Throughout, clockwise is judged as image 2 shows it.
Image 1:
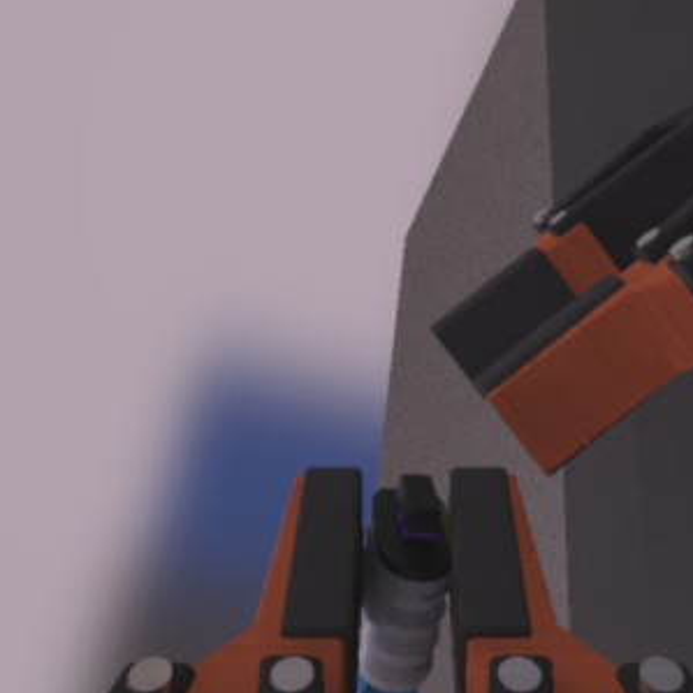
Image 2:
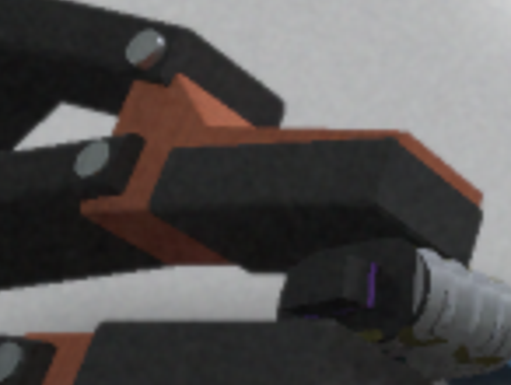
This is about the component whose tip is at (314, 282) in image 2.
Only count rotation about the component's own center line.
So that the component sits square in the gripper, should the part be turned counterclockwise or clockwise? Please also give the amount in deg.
Clockwise, 9°
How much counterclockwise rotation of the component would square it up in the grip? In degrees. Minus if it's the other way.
-9
